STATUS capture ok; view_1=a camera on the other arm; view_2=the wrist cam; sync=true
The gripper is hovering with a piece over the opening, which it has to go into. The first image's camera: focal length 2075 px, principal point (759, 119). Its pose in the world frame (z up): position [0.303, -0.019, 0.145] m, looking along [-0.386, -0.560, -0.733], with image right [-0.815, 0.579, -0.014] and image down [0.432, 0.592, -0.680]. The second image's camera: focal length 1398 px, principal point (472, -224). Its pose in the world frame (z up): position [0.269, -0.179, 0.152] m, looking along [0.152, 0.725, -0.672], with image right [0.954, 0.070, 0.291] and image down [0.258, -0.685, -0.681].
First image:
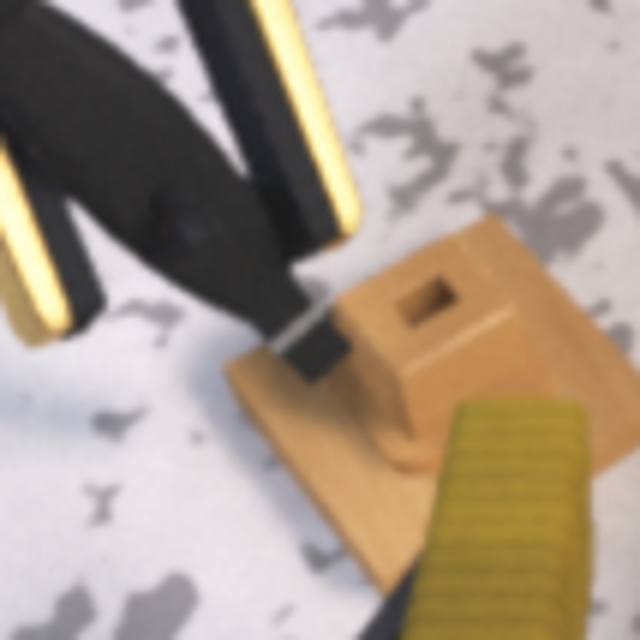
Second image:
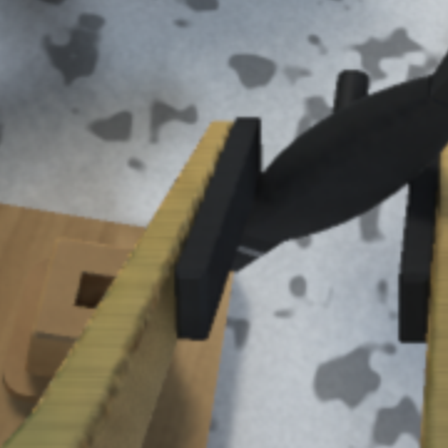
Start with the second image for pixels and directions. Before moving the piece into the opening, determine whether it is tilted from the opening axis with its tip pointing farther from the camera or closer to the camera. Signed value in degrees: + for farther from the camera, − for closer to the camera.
3.5
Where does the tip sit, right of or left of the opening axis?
Right
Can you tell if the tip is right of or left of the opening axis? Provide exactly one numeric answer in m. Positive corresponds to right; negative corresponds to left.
0.010
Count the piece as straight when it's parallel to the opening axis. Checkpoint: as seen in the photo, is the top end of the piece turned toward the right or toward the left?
right
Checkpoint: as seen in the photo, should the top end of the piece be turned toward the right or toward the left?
left
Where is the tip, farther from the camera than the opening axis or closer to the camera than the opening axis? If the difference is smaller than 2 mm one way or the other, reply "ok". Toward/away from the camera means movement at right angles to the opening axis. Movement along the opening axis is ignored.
Farther
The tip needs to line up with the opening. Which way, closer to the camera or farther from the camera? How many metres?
0.005 m closer
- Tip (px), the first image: (324, 356)
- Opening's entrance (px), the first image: (424, 300)
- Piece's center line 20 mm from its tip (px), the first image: (186, 212)
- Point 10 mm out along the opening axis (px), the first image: (406, 218)
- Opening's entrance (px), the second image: (102, 292)
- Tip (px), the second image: (218, 252)
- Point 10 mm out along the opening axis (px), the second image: (114, 245)
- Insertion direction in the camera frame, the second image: [-0.29, 0.68, 0.67]
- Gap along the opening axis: 0.005 m
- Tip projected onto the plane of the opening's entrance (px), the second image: (210, 274)
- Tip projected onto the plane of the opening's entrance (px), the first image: (335, 395)
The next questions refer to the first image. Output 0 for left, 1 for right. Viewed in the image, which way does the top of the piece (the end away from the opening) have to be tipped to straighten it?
1
